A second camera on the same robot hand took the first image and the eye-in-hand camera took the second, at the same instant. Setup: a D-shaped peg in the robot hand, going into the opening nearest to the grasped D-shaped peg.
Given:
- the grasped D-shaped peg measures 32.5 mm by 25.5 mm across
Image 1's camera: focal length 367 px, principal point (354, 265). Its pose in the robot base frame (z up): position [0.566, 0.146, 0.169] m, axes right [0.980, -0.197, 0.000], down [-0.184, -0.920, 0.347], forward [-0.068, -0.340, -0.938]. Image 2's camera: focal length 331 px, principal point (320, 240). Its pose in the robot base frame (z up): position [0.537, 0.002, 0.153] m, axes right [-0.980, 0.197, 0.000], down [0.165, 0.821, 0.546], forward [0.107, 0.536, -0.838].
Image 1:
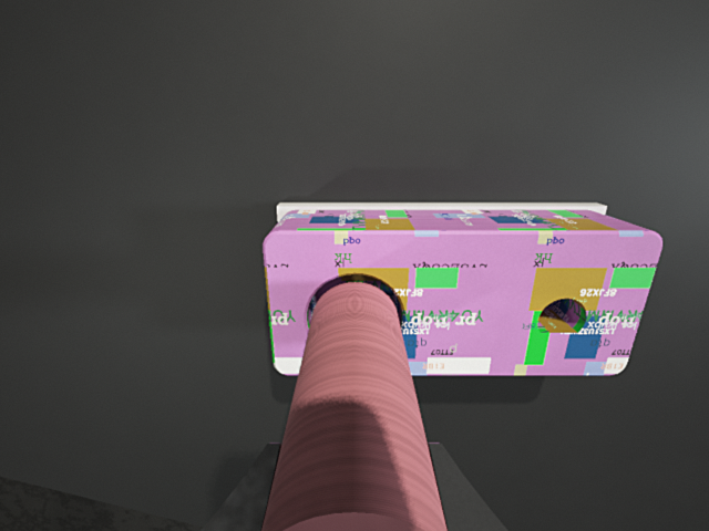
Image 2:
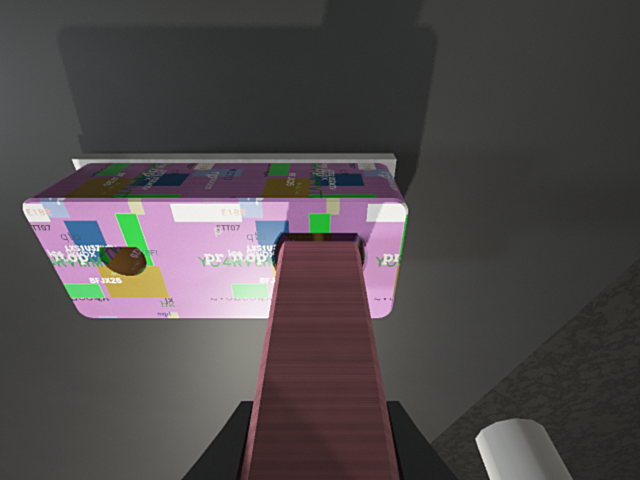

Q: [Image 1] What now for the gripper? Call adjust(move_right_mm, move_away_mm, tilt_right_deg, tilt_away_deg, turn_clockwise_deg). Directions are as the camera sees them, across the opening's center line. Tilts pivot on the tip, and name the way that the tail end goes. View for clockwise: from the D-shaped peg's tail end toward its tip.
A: adjust(-0.1, 0.0, 0, 0, 0)

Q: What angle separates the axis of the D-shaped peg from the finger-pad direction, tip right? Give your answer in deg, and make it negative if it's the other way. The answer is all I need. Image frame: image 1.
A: 0

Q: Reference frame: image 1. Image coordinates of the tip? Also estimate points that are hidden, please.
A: (355, 322)

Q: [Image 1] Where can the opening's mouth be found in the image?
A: (354, 320)

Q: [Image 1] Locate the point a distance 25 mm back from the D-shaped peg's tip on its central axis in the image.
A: (354, 360)

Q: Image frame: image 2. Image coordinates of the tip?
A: (319, 260)

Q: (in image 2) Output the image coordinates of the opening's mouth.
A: (319, 258)

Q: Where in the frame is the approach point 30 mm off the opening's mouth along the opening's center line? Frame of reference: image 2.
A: (319, 312)

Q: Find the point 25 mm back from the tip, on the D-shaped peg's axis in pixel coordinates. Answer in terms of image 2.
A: (319, 305)

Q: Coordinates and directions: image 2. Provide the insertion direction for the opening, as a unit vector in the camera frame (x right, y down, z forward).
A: [0.00, -0.55, 0.84]

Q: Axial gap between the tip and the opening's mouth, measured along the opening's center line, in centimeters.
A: 0.2 cm

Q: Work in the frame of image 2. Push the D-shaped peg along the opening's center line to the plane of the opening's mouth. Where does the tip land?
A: (319, 258)

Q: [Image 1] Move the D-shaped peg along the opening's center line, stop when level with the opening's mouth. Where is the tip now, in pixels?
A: (354, 320)

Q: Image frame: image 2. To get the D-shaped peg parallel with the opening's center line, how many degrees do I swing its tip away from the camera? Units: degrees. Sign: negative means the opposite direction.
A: 0
